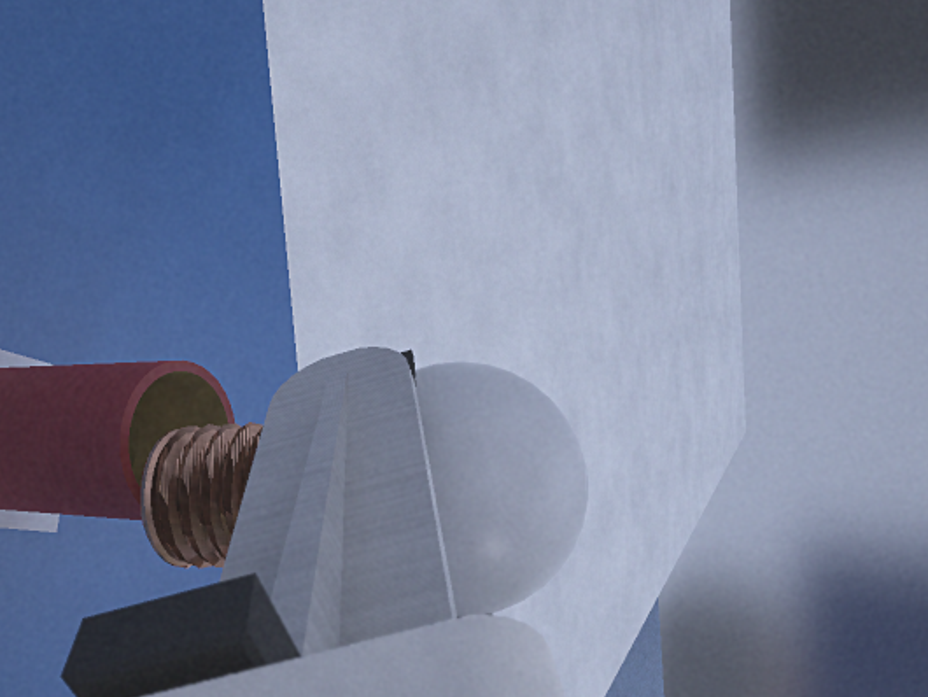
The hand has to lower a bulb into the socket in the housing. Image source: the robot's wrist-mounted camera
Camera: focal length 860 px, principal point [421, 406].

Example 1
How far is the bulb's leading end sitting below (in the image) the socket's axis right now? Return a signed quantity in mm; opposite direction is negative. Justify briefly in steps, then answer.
Leading end at [178, 497], socket at [182, 441]
Gap along the axis ≈ 4.9 mm
Pushed straight in, it lands at [158, 495]
Its miss has a component of 55.4 px toward the bottom of the picture
Scale that way ≈ 5.32 px/mm
Offset = 55.4 / 5.32 = 10.4 mm
So: 10.4
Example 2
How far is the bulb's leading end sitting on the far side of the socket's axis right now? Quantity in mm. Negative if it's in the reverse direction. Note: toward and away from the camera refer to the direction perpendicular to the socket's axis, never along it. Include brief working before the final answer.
Leading end at [178, 497], socket at [182, 441]
Gap along the axis ≈ 4.9 mm
Pushed straight in, it lands at [158, 495]
Its miss has a component of 20.8 px to the near side
Scale that way ≈ 3.84 px/mm
Offset = 20.8 / 3.84 = 5.4 mm
So: -5.4
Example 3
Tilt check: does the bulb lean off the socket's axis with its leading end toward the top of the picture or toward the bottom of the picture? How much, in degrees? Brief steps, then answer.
Leading end at [178, 497]
50 mm back along its center line: [442, 487]
If it were straight, that would be at [419, 511]
The difference has a component of 22.5 px toward the top of the picture
At about 6.24 px/mm, that's 22.5 / 6.24 = 3.6 mm
Its rear end leans asin(3.6 / 50) = 4° that way, so its leading end points toward the bottom of the picture
So: 4° down
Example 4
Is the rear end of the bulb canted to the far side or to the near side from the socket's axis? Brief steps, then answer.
If it were straight, the bulb would be seen about 46° from end-on
It's seen about 58° from end-on
Its rear end leans 58 - 46 = 12° to the far side, so its leading end points to the near side
So: far side
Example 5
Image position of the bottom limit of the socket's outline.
[178, 512]
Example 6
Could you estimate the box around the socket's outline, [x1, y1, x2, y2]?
[128, 371, 229, 512]
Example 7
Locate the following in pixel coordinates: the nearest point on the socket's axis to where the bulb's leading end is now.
[202, 441]
